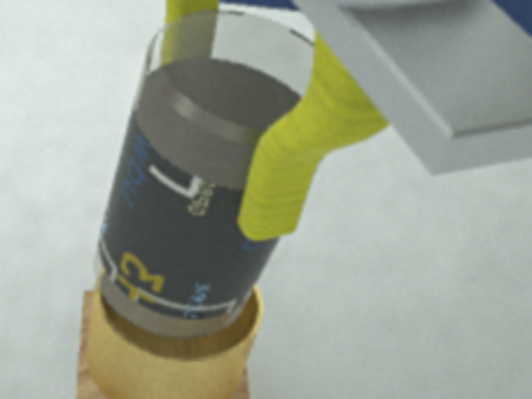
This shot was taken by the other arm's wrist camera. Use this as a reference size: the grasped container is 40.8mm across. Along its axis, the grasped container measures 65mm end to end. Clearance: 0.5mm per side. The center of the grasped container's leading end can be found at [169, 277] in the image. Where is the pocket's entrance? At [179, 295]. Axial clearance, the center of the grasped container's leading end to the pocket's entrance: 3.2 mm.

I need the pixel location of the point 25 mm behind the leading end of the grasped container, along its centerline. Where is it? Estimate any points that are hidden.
[195, 210]
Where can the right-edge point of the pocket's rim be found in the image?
[258, 313]
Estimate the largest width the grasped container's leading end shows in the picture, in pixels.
141
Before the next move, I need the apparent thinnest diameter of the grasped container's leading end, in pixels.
105
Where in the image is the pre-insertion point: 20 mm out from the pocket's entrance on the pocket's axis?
[193, 238]
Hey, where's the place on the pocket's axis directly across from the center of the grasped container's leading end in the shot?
[181, 286]
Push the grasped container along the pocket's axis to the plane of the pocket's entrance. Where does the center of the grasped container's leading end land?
[167, 286]
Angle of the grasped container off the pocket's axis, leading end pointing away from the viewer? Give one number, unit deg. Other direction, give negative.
4
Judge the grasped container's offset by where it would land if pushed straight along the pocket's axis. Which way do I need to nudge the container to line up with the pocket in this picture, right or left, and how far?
Right, 3.6 mm
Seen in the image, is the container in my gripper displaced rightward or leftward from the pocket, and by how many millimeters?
Leftward, 3.6 mm
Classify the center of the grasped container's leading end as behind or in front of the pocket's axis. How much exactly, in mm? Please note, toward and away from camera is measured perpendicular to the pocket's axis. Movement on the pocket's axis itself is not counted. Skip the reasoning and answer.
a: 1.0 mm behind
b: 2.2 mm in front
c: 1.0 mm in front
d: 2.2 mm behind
d
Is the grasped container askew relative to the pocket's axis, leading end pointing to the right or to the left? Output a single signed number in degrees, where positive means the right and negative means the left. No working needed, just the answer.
-6
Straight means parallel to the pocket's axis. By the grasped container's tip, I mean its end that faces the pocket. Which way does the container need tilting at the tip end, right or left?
Right
